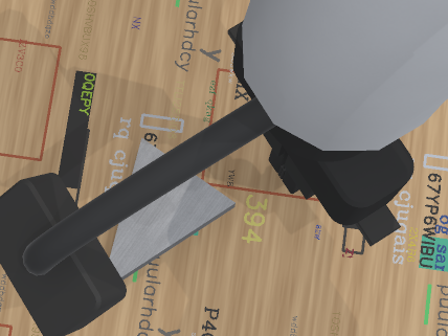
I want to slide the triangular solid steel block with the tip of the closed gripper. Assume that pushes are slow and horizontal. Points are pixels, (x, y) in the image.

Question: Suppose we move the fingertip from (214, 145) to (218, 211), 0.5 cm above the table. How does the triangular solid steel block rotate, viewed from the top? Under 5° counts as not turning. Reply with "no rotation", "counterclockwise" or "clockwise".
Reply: clockwise
